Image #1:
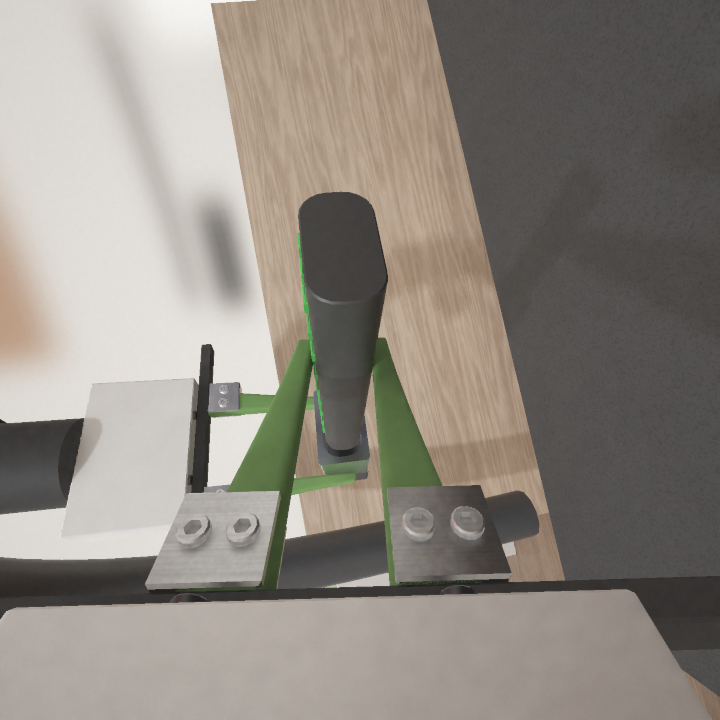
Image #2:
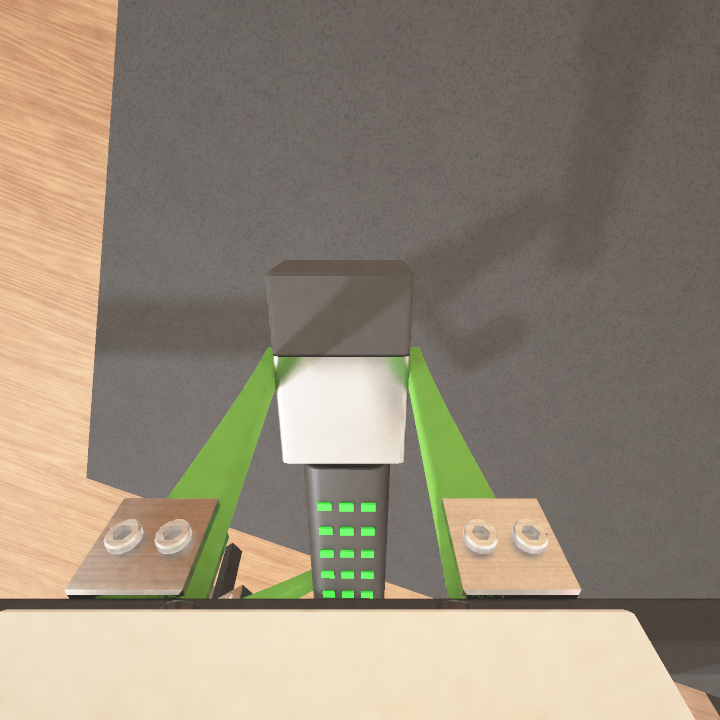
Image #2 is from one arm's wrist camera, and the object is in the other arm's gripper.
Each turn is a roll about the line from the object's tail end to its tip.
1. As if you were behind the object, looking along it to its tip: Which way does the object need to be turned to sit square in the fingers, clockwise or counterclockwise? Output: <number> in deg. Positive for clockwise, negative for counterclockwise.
6.4

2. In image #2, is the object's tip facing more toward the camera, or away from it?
Toward

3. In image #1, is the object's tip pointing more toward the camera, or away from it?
Away

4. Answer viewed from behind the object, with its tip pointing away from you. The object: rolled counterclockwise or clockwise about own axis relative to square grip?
Counterclockwise
